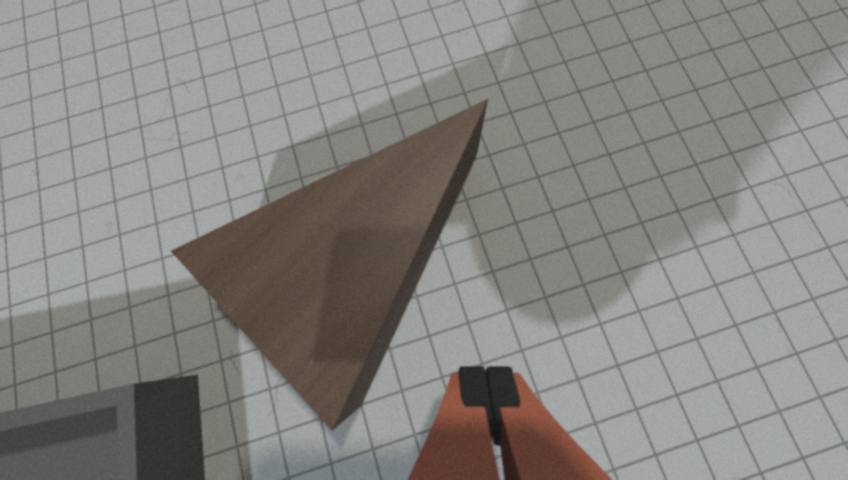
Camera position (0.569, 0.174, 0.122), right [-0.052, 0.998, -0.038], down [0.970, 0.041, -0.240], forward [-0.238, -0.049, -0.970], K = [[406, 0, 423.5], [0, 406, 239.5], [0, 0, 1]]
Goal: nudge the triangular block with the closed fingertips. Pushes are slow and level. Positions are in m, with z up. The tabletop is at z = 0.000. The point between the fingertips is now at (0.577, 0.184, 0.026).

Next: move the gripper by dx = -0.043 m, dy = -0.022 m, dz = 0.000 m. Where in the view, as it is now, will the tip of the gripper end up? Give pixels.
(400, 195)

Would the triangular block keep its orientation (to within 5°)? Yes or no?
No
